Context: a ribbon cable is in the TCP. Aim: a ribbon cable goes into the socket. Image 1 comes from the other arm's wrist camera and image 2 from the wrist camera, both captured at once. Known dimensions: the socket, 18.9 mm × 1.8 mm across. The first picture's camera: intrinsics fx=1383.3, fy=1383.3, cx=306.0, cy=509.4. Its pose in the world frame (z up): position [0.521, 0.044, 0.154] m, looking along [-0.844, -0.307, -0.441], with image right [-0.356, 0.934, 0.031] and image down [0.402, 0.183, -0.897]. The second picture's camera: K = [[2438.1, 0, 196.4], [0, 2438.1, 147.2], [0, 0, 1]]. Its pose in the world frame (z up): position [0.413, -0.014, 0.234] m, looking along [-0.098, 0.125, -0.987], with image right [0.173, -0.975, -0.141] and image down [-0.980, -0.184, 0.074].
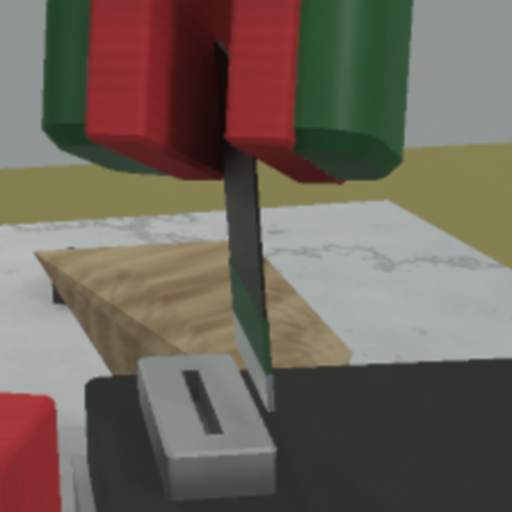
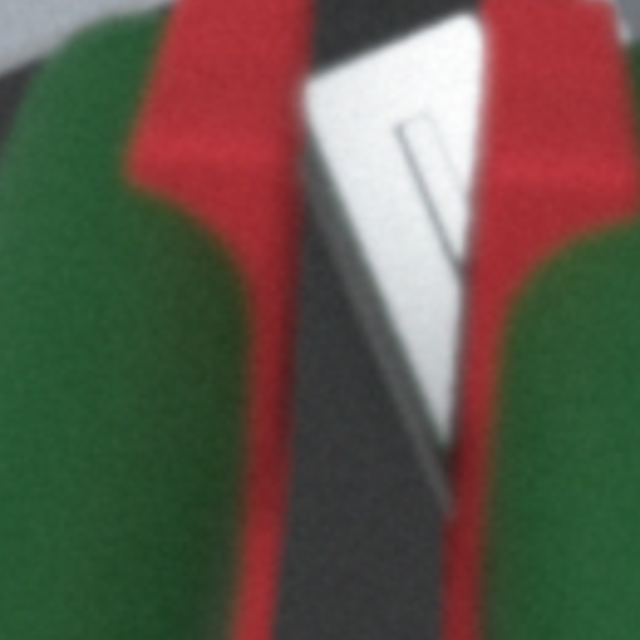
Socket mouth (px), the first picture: x=202, y=398
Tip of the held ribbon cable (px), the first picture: x=254, y=375
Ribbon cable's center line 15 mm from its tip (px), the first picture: x=244, y=238
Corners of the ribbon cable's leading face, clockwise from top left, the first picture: x=235, y=343, x=241, y=342, x=274, y=410, x=268, y=411
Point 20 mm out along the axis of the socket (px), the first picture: x=201, y=212
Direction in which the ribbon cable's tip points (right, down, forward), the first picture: [0.05, 0.86, 0.51]
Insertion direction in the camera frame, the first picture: [-0.03, 0.90, 0.44]
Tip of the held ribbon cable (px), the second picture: x=374, y=292
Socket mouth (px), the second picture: x=478, y=279
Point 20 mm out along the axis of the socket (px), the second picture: x=466, y=333
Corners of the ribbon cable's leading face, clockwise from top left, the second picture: x=303, y=146, x=315, y=141, x=445, y=439, x=433, y=444
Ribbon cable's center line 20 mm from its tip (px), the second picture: x=372, y=310
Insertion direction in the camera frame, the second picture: [0.14, -0.07, 0.99]
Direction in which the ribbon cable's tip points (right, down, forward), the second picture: [0.08, 0.02, 1.00]
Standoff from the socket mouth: 3.1 mm
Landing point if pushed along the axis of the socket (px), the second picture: x=378, y=285
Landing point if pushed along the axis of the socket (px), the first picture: x=253, y=402
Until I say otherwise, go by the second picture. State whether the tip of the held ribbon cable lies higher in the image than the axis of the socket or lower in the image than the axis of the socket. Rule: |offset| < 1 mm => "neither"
neither
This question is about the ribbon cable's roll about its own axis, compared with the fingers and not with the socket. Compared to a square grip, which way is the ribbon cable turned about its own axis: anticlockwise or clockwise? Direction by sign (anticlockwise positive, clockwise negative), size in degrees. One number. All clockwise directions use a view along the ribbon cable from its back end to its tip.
27
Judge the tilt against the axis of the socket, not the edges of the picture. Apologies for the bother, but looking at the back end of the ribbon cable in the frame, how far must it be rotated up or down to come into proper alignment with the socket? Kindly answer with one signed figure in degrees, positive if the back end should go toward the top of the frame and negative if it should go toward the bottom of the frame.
-5°
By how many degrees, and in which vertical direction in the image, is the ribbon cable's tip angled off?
5° down
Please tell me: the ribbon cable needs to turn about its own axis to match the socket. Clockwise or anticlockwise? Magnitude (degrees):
1 degree clockwise
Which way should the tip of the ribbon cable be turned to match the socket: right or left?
Right
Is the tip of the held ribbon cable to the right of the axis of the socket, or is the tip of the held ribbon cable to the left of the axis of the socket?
Left
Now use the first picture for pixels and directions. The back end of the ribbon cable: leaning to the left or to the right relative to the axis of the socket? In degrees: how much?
5 degrees left
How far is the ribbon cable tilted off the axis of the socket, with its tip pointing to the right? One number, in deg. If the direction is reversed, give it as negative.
5
